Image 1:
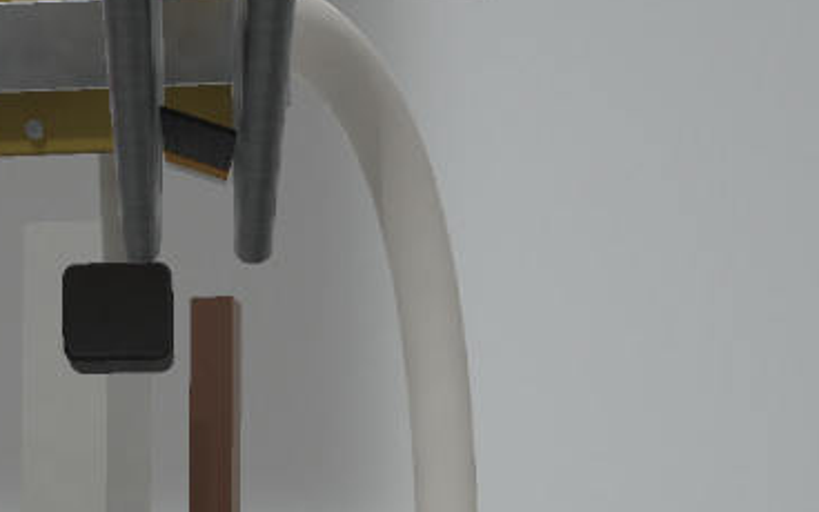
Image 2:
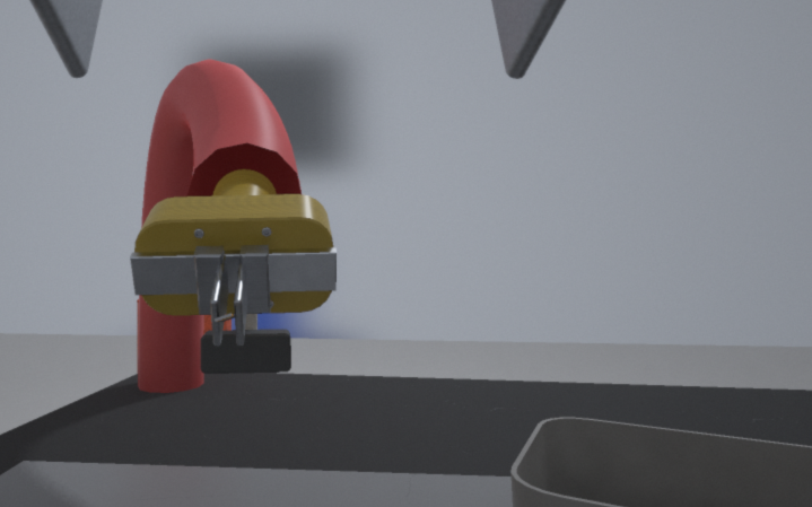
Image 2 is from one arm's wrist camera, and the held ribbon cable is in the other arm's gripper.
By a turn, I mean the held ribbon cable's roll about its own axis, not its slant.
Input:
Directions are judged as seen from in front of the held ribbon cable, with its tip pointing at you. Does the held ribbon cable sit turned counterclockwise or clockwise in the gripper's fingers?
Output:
counterclockwise

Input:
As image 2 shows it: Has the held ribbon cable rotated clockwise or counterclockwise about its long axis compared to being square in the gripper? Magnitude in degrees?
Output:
counterclockwise, 18°

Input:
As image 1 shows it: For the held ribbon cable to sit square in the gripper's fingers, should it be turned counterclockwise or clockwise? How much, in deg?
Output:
counterclockwise, 18°

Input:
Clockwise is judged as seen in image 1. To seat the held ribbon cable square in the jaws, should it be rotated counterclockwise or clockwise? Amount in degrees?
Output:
counterclockwise, 18°
